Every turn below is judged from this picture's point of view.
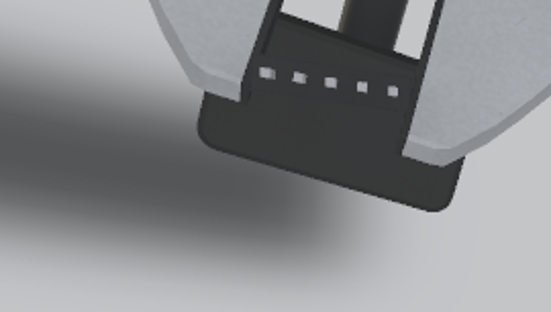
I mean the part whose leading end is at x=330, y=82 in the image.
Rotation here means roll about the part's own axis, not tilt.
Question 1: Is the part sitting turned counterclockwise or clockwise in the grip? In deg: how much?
counterclockwise, 12°
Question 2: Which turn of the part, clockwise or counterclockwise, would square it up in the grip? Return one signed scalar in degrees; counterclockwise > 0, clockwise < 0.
-12
